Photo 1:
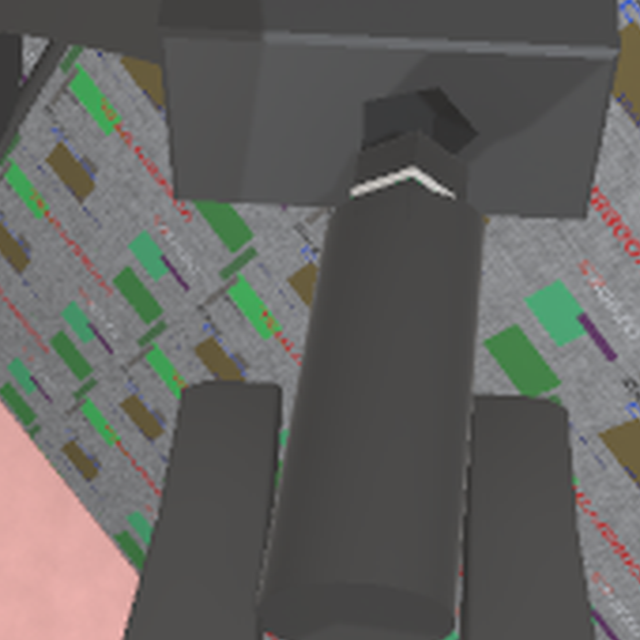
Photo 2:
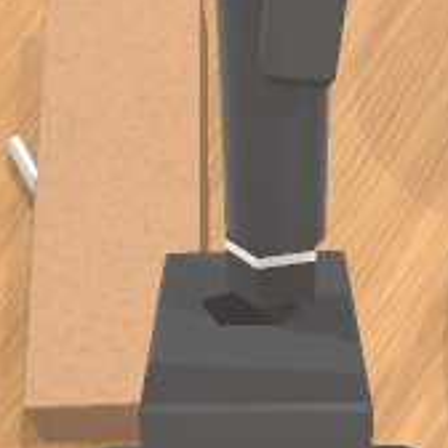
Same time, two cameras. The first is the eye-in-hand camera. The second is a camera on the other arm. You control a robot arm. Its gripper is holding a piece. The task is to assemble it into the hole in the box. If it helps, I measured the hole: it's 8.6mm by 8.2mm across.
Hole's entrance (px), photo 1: x=414, y=131
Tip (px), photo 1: x=412, y=170
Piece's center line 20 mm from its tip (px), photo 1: x=382, y=396
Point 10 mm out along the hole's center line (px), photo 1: x=410, y=239
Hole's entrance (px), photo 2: x=250, y=306
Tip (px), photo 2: x=275, y=288
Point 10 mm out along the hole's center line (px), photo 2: x=249, y=191
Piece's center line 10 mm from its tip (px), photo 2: x=274, y=173
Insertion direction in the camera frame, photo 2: [0.03, 0.86, 0.51]
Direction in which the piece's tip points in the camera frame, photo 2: [0.04, 0.83, 0.56]
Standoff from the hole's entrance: 1.7 mm
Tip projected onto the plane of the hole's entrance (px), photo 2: x=275, y=306
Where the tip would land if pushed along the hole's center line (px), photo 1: x=413, y=152

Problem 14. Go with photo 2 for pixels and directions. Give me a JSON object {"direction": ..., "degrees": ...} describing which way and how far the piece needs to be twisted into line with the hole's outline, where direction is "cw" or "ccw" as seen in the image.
{"direction": "cw", "degrees": 15}

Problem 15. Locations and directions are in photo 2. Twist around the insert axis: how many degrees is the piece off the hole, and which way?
15°, counterclockwise

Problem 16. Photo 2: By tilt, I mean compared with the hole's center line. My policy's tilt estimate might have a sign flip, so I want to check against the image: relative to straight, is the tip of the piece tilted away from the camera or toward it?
The tip is tilted away from the camera.

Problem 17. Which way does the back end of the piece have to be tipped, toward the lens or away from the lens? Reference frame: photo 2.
Away from the lens
